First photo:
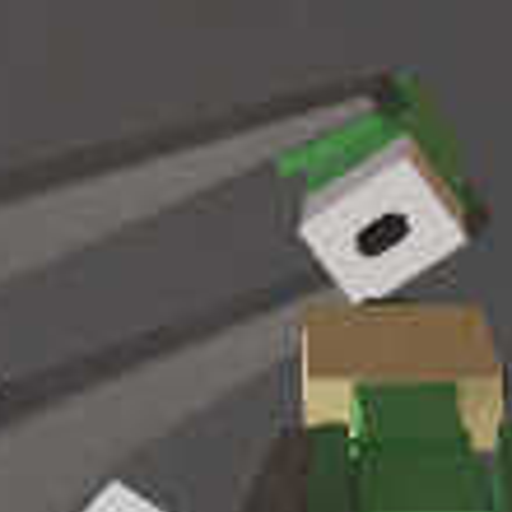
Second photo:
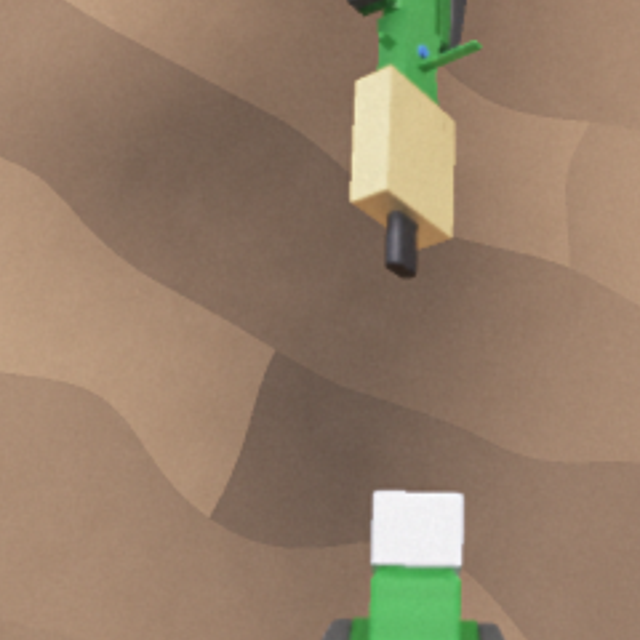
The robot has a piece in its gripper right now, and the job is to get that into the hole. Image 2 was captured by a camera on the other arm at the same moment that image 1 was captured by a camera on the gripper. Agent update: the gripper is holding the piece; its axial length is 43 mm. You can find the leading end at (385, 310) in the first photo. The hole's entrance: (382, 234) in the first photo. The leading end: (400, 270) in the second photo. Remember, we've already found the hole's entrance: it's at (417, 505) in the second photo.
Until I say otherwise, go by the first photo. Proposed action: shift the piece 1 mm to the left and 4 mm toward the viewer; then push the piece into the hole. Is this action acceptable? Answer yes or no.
No. That move goes the wrong way. Swing the piece's rear end 4° to the left and 3° away from the viewer, pivoting on its leading end. Turn it 36° anticlockwise, as seen from its rear end. Move the piece 1 mm to the left and 4 mm away from the viewer. Then guide it straight in.
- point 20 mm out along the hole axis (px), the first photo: (377, 316)
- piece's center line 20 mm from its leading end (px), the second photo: (405, 120)
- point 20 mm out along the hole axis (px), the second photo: (422, 331)
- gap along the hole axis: 28 mm
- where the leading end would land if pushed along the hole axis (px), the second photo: (393, 511)
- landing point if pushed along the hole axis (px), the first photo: (391, 193)
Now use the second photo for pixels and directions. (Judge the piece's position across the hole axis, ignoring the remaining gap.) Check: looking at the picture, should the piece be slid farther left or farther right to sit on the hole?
Farther right
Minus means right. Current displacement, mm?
3 mm
